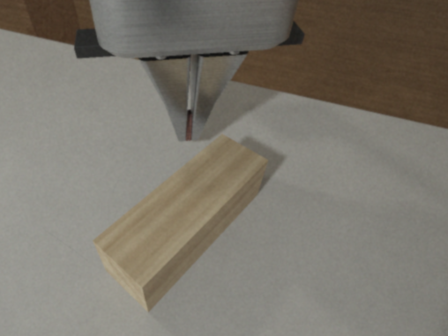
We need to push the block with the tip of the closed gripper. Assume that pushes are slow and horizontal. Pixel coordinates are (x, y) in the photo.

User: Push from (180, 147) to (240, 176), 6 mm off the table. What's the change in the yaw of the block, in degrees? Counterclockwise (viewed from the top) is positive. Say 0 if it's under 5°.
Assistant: -21

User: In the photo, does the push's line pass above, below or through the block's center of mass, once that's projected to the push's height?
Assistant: Above it

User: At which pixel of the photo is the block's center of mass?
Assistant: (188, 214)
